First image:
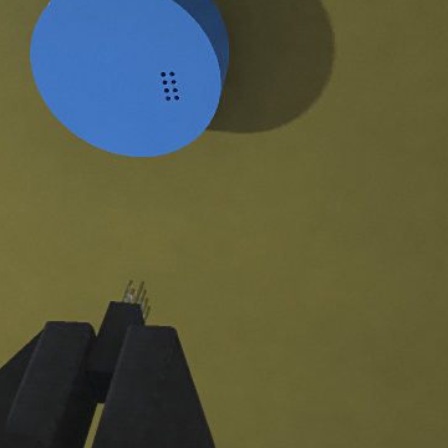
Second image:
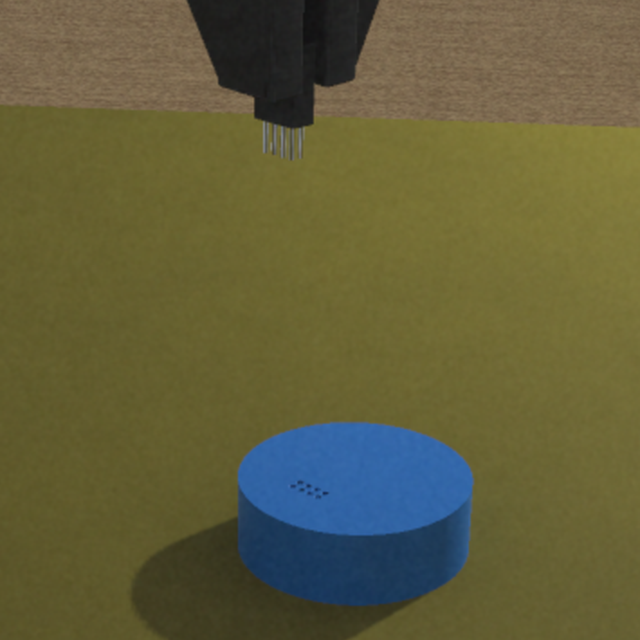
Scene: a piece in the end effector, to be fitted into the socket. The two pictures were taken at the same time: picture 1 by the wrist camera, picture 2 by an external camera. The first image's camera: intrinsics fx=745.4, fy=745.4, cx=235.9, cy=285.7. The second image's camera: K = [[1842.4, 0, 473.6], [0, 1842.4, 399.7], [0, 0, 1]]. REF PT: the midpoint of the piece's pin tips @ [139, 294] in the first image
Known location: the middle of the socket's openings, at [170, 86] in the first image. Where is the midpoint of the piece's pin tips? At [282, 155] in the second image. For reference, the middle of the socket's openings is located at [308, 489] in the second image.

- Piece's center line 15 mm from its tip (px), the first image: [119, 350]
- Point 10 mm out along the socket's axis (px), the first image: [163, 105]
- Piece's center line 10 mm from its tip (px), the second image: [284, 107]
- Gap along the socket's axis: 82.6 mm
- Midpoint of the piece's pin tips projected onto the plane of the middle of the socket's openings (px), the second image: [278, 501]
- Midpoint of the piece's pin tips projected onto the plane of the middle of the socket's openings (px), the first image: [201, 89]
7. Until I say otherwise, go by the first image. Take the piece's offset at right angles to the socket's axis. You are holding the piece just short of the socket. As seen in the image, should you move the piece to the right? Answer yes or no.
No
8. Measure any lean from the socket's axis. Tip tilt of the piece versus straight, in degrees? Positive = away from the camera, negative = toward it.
-3°
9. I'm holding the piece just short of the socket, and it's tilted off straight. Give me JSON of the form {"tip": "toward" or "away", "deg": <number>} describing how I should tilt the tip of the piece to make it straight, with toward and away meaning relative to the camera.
{"tip": "away", "deg": 3}
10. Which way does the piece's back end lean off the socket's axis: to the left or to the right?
Left
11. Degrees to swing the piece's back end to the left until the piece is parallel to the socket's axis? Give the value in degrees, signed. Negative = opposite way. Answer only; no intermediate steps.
-2
